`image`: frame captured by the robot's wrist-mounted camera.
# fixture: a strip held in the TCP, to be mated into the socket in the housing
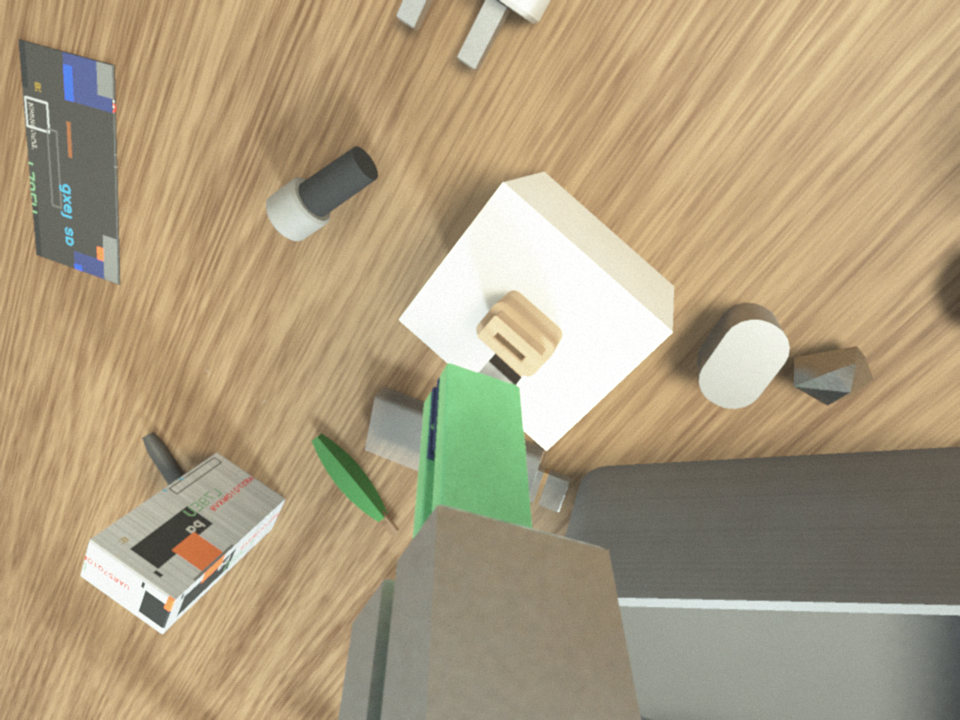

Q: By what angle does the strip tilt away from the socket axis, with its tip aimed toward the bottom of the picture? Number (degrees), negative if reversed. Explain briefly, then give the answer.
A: Tip at x=507, y=366
10 mm back along its center line: x=489, y=388
If it were straight, that would be at x=495, y=383
The difference has a component of 6.2 px toward the bottom of the picture
At about 4.53 px/mm, that's 6.2 / 4.53 = 1.4 mm
Its rear end leans asin(1.4 / 10) = 8° that way, so its tip points toward the top of the picture
=> -8

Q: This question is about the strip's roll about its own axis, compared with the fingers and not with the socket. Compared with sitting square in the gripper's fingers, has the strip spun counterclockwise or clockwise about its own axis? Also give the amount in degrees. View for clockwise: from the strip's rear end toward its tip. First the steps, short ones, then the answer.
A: Across its tip, its midline runs from x=494, y=353 to x=521, y=378
Square in the fingers, that would run from x=492, y=355 to x=522, y=376
So it's rolled about 8° clockwise
=> 8° clockwise

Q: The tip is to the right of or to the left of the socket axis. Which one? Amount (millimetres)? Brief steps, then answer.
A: Tip at x=507, y=366, socket at x=509, y=346
Gap along the axis ≈ 9.6 mm
Pushed straight in, it lands at x=518, y=352
Its miss has a component of 9.4 px right
Scale that way ≈ 4.2 px/mm
Offset = 9.4 / 4.2 = 2.2 mm
=> 2.2 mm right

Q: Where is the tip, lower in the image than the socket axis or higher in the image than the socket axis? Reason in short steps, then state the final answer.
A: Tip at x=507, y=366, socket at x=509, y=346
Gap along the axis ≈ 9.6 mm
Pushed straight in, it lands at x=518, y=352
Its miss has a component of 4.3 px toward the bottom of the picture
Scale that way ≈ 4.06 px/mm
Offset = 4.3 / 4.06 = 1.1 mm
=> Lower

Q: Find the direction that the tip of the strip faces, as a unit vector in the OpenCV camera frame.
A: [0.40, -0.44, 0.80]
